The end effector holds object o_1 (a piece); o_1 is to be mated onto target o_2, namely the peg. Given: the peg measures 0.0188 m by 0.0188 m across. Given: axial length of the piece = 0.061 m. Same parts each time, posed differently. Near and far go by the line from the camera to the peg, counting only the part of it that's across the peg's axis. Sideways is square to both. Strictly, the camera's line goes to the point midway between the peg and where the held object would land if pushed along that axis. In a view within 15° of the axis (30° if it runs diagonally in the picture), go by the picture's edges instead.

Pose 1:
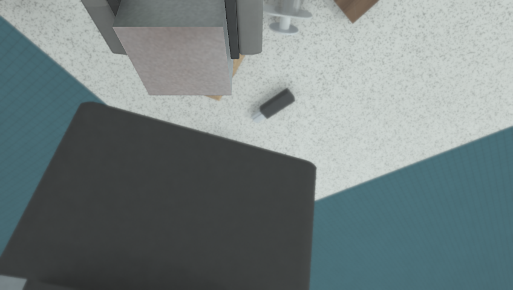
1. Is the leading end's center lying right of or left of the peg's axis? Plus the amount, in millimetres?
4.9 mm right
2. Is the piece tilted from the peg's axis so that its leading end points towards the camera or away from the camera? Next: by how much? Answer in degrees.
3° towards
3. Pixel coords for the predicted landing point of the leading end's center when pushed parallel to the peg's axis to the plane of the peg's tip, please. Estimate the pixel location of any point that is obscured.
(209,48)
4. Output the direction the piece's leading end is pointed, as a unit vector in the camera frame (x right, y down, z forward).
[0.15, -0.88, 0.45]

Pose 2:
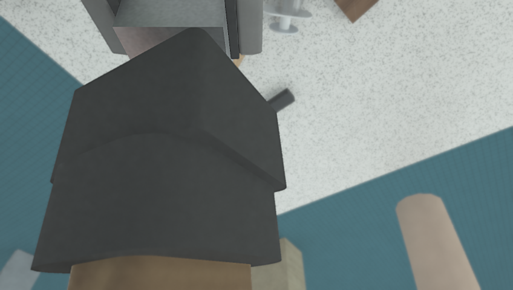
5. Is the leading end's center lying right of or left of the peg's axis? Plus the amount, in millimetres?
2.0 mm right
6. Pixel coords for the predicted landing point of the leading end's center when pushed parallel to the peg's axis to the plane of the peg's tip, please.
(191,65)
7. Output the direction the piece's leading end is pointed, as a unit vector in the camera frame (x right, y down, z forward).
[-0.08, -0.88, 0.46]

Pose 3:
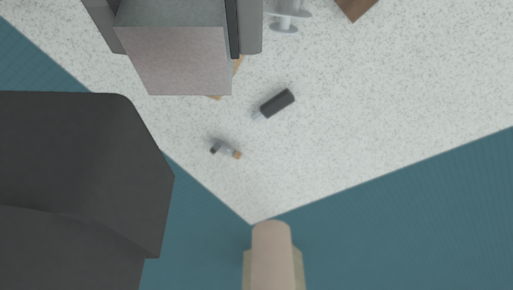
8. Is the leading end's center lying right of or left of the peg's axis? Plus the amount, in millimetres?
13.2 mm left
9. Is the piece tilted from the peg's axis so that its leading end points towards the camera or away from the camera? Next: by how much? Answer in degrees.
2° away
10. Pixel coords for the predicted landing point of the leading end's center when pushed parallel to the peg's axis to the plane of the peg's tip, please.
(106,62)
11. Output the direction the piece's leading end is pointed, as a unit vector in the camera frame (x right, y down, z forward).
[0.03, -0.86, 0.51]

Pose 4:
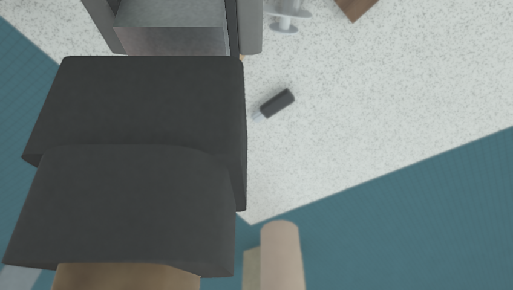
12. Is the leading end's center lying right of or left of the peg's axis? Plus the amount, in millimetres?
0.0 mm
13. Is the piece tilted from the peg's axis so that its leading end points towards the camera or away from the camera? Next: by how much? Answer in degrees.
0°
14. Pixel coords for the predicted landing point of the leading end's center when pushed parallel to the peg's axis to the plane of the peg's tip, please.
(180,66)
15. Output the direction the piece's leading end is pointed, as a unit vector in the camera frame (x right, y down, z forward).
[0.00, -0.89, 0.46]

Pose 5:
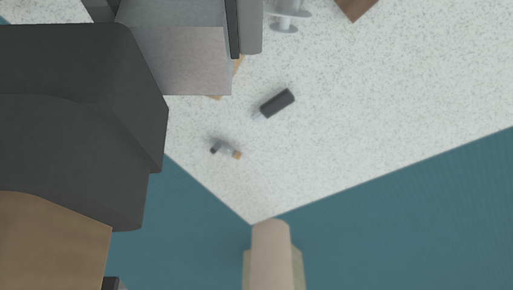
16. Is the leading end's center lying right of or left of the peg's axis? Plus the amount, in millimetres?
15.7 mm left
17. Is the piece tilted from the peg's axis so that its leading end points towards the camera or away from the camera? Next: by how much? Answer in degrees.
0°
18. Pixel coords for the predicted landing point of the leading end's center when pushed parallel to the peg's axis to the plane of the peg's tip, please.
(89,69)
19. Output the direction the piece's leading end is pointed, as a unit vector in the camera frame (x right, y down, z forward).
[-0.03, -0.90, 0.44]

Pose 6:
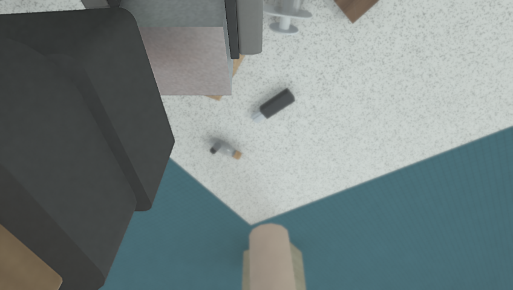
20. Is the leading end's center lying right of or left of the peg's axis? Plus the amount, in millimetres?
14.6 mm left
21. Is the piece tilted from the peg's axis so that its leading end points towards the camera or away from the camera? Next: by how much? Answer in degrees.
18° away
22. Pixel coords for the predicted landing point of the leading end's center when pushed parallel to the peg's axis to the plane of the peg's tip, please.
(98,52)
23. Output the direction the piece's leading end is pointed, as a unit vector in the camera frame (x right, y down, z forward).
[0.02, -0.66, 0.75]

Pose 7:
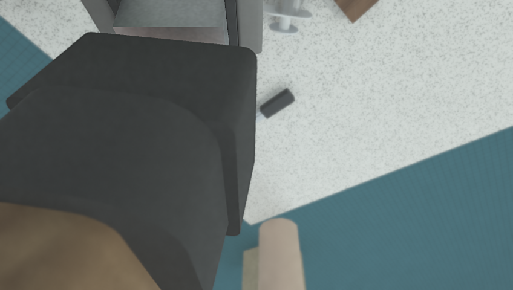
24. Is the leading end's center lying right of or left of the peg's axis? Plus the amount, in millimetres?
1.5 mm right
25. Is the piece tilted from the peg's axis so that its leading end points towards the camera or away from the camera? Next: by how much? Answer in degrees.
12° away
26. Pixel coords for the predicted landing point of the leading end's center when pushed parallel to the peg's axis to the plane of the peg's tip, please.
(189,60)
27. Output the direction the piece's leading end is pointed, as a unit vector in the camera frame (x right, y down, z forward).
[0.15, -0.73, 0.67]
